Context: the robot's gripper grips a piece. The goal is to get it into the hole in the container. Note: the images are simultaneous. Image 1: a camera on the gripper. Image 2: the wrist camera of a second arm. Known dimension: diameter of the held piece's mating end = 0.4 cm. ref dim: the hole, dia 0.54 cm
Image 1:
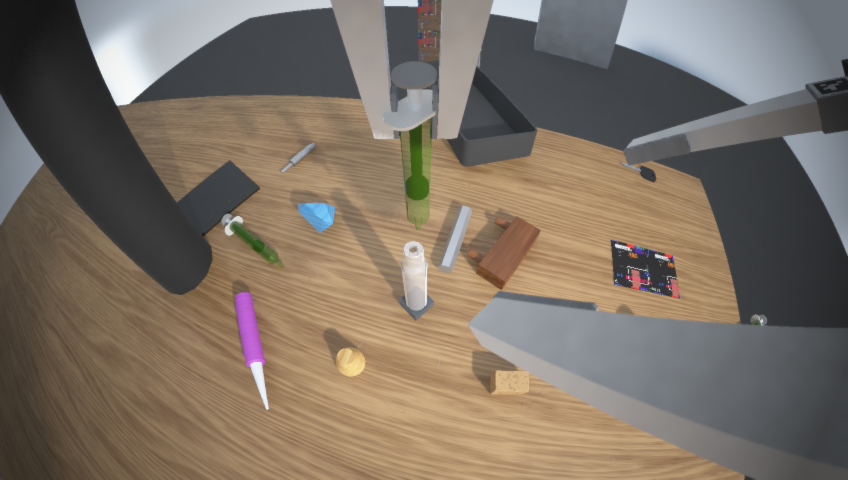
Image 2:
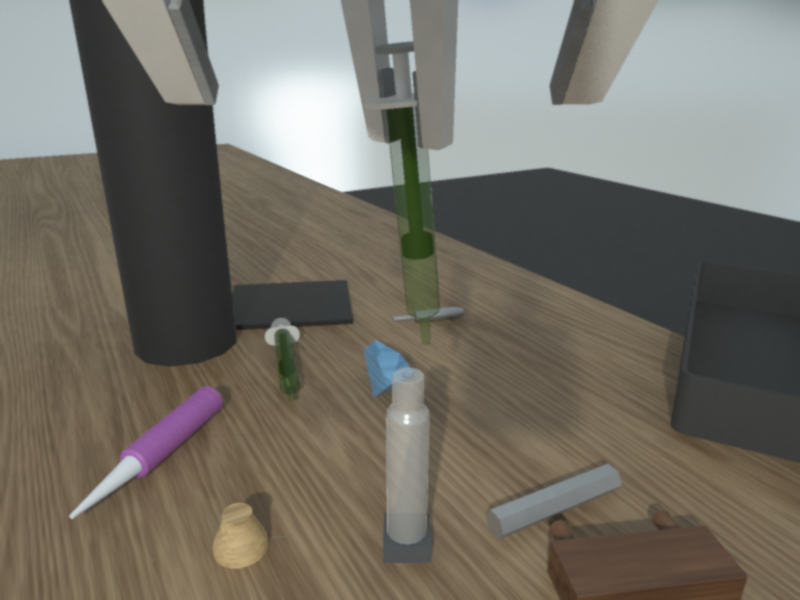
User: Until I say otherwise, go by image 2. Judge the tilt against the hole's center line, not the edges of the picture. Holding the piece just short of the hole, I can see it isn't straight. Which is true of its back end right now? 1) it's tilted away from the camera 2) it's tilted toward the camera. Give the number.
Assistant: 2

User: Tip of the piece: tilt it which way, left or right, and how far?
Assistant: 5° to the left

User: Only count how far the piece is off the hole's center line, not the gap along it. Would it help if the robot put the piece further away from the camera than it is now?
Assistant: No

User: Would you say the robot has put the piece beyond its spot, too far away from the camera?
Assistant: Yes

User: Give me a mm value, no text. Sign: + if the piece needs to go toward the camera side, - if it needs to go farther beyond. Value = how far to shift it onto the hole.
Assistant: 2.5

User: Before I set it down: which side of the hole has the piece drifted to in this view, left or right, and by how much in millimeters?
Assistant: Right, 6.7 millimeters

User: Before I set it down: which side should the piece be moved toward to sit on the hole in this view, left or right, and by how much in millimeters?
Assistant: Left, 6.7 millimeters
